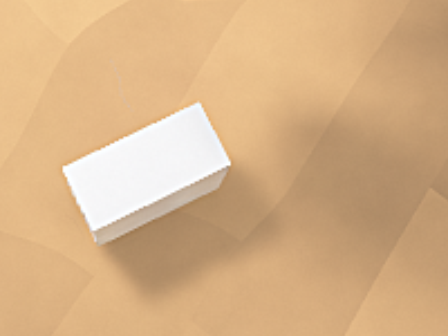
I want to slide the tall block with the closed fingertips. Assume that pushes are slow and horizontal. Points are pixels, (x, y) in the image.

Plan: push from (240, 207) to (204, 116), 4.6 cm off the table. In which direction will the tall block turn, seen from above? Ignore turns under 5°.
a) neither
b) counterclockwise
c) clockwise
b
